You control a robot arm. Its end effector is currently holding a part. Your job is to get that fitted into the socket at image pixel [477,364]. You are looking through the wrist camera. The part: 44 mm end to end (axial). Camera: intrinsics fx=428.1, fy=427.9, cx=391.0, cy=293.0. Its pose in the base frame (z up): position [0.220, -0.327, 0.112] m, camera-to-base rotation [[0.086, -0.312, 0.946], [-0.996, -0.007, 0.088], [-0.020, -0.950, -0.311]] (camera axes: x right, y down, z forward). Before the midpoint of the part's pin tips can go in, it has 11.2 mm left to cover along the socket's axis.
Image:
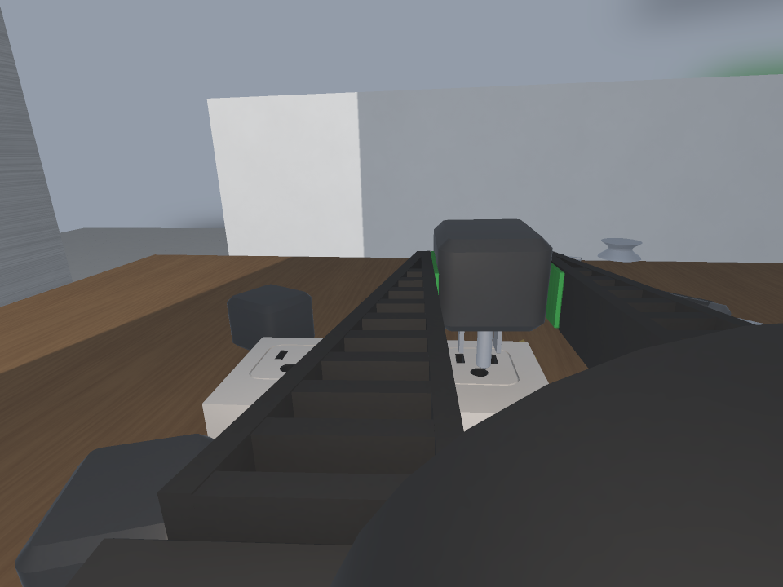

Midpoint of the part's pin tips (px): (480, 356)
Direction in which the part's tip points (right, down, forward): [0.02, 0.94, 0.35]
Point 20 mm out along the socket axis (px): (479, 316)
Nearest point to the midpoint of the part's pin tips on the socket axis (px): (478, 337)
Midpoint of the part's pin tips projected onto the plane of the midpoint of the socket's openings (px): (479, 385)
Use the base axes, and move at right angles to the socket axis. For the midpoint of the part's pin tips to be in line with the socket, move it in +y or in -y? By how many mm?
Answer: 1.1 mm -y
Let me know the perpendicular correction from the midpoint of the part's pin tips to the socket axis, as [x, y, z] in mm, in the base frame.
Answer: [15.7, -1.1, 0.0]
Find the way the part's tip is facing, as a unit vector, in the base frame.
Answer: [0.04, 0.00, -1.00]
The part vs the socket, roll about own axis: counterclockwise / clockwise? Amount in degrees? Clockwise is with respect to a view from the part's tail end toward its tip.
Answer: 2° counterclockwise
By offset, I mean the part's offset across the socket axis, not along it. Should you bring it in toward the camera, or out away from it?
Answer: Out away from it
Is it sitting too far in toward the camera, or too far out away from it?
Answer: Too far in toward the camera
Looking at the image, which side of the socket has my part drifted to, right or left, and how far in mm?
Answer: Right, 0.9 mm
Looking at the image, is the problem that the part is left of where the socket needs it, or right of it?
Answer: It's right of it.
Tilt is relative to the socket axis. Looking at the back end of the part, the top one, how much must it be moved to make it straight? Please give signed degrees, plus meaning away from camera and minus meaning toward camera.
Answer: +2°
